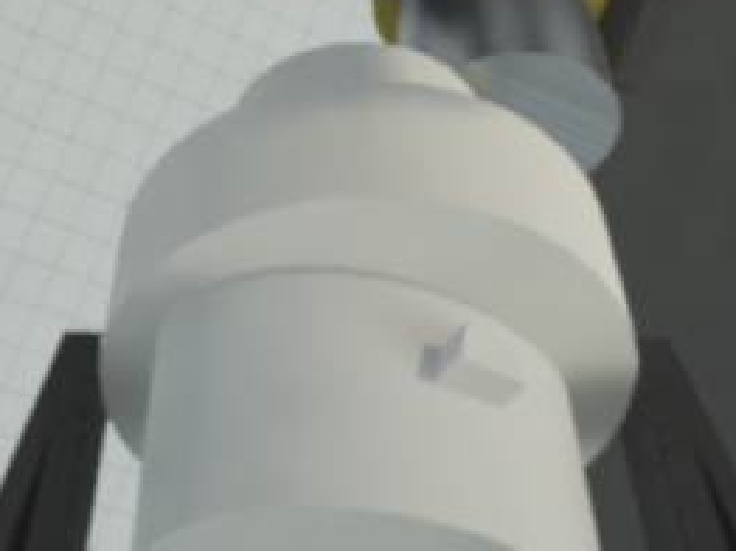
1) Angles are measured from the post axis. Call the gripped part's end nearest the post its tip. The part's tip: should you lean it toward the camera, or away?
toward
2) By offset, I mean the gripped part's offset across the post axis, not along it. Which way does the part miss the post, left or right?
left
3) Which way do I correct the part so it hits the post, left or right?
right
